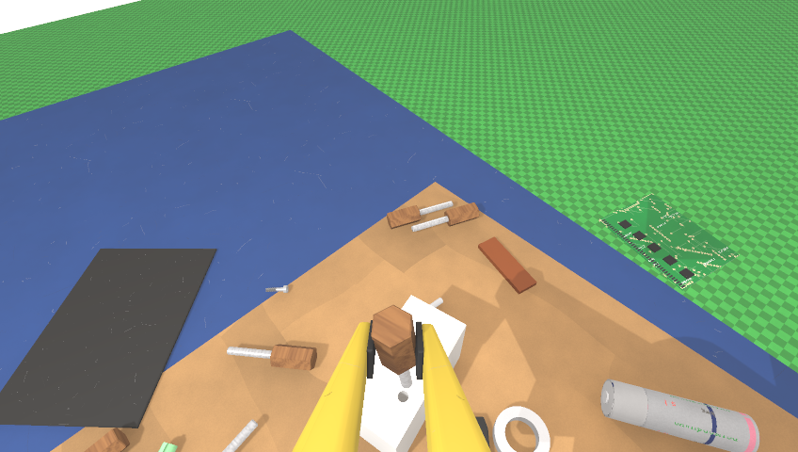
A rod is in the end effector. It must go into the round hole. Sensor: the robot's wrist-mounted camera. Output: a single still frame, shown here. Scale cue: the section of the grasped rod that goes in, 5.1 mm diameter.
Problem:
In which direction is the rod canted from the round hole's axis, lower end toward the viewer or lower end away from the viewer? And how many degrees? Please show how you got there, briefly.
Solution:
Lower end at (406, 382)
50 mm back along its center line: (394, 336)
If it were straight, that would be at (403, 334)
The difference has a component of 0.9 px toward the viewer
At about 2.72 px/mm, that's 0.9 / 2.72 = 0.3 mm
Its top leans asin(0.3 / 50) = 0° that way
=> 0 degrees
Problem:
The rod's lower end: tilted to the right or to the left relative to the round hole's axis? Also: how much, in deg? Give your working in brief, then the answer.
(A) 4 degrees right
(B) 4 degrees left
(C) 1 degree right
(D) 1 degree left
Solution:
Lower end at (406, 382)
50 mm back along its center line: (394, 336)
If it were straight, that would be at (403, 334)
The difference has a component of 8.8 px to the left
At about 2.88 px/mm, that's 8.8 / 2.88 = 3.1 mm
Its top leans asin(3.1 / 50) = 4° that way, so its lower end points to the right
=> A
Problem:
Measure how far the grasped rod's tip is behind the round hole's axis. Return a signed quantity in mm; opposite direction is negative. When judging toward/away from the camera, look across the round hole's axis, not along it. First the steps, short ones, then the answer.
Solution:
Lower end at (406, 382), round hole at (403, 396)
Gap along the axis ≈ 25.9 mm
Pushed straight in, it lands at (408, 400)
Its miss has a component of 4.3 px toward the viewer
Scale that way ≈ 2.1 px/mm
Offset = 4.3 / 2.1 = 2.0 mm
=> -2.0
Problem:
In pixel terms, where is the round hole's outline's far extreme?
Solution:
(402, 390)
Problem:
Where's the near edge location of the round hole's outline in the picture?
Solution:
(403, 402)
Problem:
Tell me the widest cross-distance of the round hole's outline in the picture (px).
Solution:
11
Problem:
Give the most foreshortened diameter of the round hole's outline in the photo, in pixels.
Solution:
11
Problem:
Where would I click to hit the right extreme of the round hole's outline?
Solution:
(408, 396)
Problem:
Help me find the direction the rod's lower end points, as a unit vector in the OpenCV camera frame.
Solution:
[0.10, 0.64, 0.76]
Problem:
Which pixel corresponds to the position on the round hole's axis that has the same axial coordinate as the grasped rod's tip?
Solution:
(401, 378)
